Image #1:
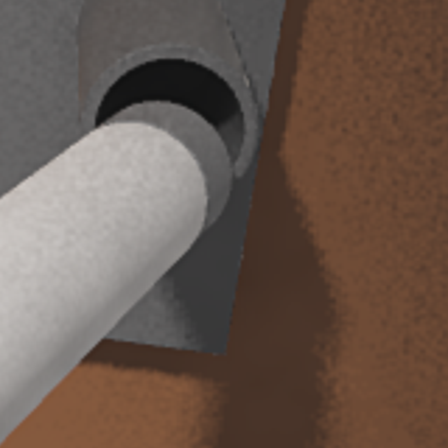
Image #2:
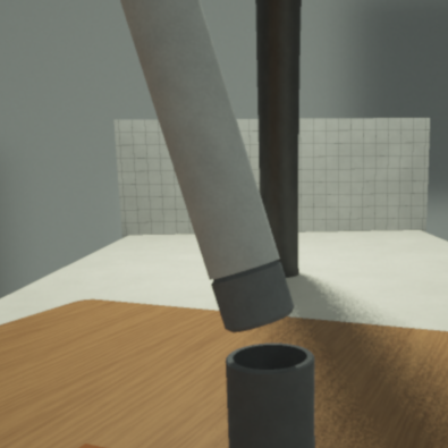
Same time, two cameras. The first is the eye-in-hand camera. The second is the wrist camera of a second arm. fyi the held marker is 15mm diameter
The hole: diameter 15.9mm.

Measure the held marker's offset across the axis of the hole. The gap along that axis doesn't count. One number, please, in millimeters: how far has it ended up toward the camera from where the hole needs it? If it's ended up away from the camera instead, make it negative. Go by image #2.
+1.7 mm
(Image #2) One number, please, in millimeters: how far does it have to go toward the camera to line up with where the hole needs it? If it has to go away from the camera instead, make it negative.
-1.7 mm
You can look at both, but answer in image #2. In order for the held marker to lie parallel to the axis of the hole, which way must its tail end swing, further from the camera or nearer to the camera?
nearer
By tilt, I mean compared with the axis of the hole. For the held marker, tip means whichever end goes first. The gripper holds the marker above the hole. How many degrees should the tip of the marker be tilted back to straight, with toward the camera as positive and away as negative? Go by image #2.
-7°
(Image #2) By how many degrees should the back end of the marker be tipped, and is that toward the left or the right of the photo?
16°, toward the right.
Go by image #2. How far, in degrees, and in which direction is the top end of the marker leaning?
16° to the left
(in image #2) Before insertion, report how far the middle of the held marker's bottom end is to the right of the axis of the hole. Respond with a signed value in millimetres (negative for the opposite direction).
-1.7
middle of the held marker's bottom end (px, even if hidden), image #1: (161,170)
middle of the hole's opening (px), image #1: (169,130)
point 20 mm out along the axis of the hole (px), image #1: (178,182)
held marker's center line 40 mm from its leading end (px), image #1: (42,274)
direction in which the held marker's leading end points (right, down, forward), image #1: [0.43, -0.23, 0.87]
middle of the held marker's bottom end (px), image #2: (261,321)
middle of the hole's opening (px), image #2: (270,356)
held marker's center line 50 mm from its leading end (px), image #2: (187,85)
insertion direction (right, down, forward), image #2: [0.01, 0.98, 0.19]
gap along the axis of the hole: 8.1 mm
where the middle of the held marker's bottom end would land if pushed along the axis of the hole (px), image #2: (262,359)
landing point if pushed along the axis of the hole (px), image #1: (158,149)
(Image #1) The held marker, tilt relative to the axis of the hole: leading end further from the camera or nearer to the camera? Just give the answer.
further
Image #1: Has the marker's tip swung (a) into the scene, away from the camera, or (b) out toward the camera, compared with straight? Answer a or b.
a
